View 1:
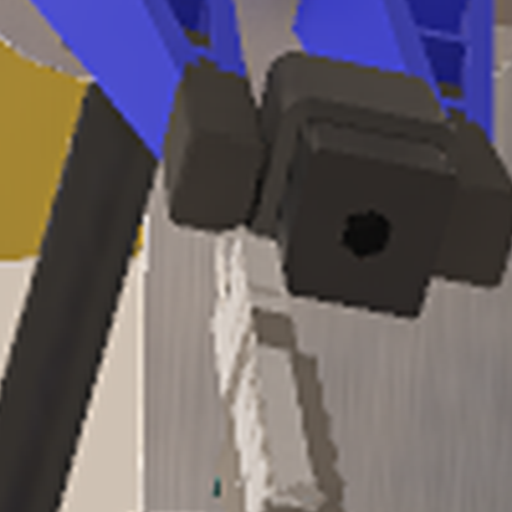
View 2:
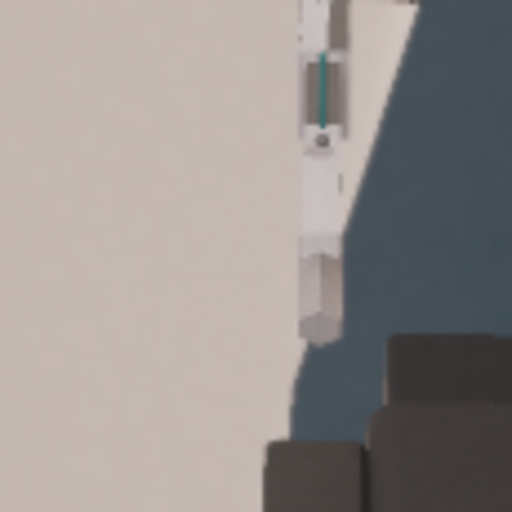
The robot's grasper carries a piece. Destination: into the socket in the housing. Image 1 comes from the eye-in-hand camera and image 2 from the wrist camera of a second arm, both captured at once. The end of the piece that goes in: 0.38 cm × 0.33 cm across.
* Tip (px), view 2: [319, 329]
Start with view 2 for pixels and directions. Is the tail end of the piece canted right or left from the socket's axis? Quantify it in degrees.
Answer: 1 degree right
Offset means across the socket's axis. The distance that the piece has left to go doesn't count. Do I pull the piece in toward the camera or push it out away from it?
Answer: Push it out away from the camera, 1.8 mm.
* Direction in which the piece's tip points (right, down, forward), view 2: [-0.03, 0.69, -0.73]
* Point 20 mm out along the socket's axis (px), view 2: [451, 224]
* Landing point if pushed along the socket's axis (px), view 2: [319, 384]
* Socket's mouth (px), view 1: [367, 234]
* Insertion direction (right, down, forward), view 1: [0.00, -0.36, 0.93]
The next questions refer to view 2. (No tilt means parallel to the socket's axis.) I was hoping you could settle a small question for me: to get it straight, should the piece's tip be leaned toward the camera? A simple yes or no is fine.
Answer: Yes
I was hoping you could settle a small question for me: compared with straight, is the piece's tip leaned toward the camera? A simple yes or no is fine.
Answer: No
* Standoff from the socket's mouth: 6.0 mm
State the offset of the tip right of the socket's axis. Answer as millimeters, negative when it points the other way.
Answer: -10.2
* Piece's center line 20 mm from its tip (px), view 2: [322, 152]
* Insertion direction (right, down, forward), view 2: [-0.02, 0.64, -0.77]
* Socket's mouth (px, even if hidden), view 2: [463, 398]
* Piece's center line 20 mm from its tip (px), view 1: [257, 365]
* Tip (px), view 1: [238, 247]
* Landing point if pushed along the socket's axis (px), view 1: [232, 221]
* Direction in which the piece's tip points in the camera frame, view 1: [0.01, -0.42, 0.91]
